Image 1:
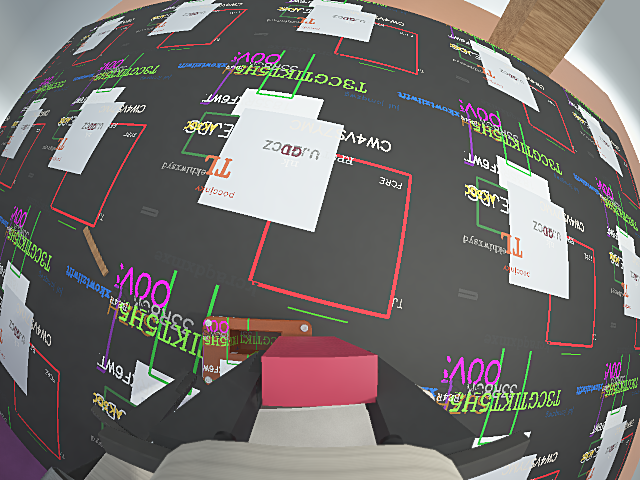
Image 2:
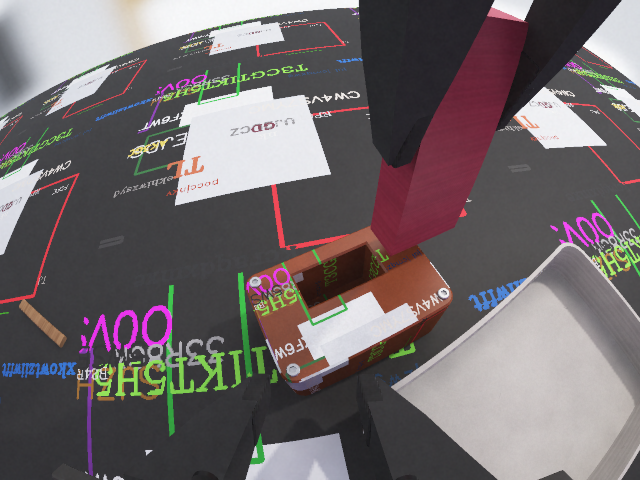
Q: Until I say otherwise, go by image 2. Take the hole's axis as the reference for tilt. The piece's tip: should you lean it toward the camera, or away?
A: away
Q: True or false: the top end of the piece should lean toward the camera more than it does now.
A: True
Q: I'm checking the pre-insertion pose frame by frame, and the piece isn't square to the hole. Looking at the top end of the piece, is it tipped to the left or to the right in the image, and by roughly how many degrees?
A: To the right, about 2°
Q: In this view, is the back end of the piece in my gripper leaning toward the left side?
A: No
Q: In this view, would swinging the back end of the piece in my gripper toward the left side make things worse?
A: No
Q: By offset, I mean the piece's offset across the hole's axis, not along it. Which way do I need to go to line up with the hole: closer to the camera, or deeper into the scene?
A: Closer to the camera.
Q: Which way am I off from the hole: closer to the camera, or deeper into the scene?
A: Deeper into the scene.
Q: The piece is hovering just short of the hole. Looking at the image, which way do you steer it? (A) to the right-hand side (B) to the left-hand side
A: B
